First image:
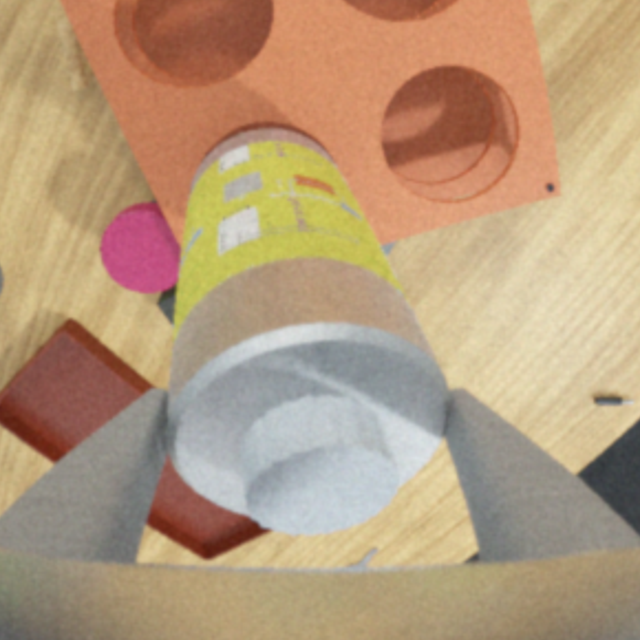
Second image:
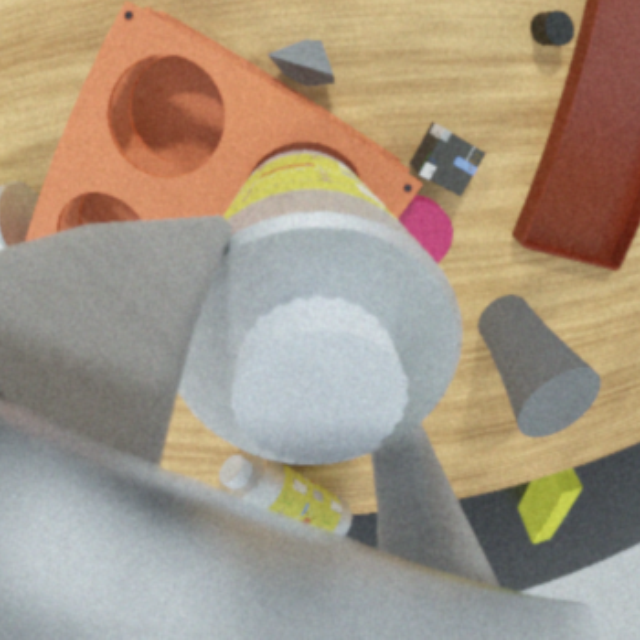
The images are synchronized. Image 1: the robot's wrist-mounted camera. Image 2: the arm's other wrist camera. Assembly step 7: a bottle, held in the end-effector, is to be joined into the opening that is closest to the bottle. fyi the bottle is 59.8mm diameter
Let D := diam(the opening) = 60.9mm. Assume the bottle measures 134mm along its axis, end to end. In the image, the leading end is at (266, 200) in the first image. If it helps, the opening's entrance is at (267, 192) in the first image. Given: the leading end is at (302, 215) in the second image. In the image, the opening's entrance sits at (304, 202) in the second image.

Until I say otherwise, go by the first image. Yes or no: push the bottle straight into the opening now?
No. Tilt the bottle's back end 5 degrees left and 5 degrees towards the camera, pivoting on its leading end. Shift the bottle 1.4 mm away from the camera. Then push it straight in.
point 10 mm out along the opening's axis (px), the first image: (267, 200)
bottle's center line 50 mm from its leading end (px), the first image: (279, 264)
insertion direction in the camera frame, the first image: [-0.06, -0.64, 0.77]
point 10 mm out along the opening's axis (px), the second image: (304, 209)
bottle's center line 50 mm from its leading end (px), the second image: (305, 249)
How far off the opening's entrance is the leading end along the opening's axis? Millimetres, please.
Can't tell exactly at this size: roughly 1 to 24 mm. A closer look would help.
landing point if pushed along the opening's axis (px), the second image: (302, 204)
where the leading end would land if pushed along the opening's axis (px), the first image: (267, 189)
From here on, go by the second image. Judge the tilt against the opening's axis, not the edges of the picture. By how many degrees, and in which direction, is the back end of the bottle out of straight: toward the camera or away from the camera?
7°, toward the camera
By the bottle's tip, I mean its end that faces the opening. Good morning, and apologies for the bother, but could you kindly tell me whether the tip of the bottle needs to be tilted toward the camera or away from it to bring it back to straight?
Toward
